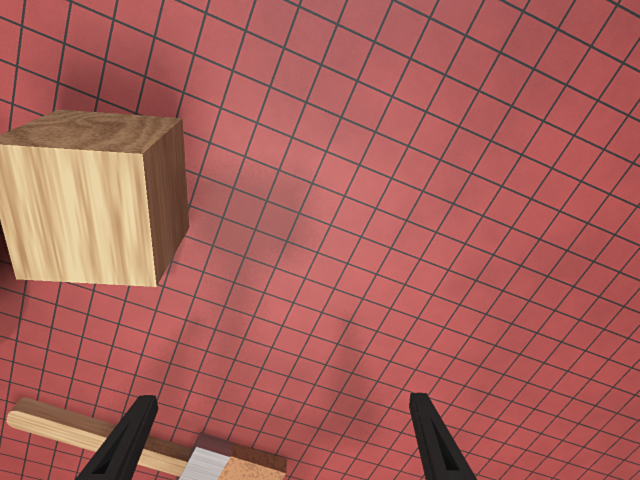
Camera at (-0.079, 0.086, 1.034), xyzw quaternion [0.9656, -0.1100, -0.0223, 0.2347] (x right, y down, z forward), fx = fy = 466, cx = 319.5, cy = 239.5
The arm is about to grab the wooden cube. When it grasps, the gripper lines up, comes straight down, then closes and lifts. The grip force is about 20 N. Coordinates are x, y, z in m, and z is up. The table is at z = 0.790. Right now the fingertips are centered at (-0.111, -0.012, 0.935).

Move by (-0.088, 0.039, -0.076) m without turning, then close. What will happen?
The fingers miss it, and close on air.

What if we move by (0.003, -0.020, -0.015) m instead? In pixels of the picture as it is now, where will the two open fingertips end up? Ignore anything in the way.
(201, 409) and (417, 407)

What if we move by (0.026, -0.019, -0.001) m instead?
(260, 430) and (501, 428)
